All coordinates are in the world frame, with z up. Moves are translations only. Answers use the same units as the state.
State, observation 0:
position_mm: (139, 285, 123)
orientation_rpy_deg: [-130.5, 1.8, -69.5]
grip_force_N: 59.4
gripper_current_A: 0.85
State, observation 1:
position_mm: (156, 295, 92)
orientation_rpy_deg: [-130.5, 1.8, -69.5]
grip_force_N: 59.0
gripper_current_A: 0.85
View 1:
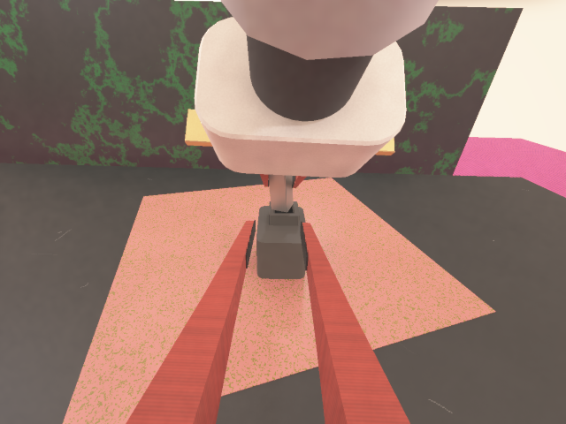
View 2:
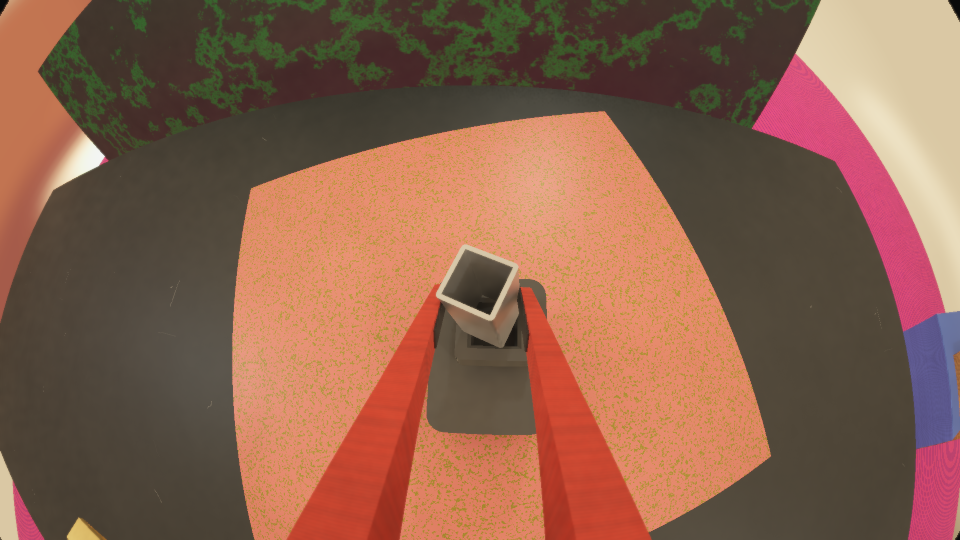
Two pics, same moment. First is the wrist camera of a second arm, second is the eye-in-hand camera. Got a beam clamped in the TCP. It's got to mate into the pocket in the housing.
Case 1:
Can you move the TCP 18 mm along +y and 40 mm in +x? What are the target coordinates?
(196, 313, 92)
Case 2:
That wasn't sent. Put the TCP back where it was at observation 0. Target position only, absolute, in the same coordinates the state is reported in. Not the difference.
(139, 285, 123)
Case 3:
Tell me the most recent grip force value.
59.0 N
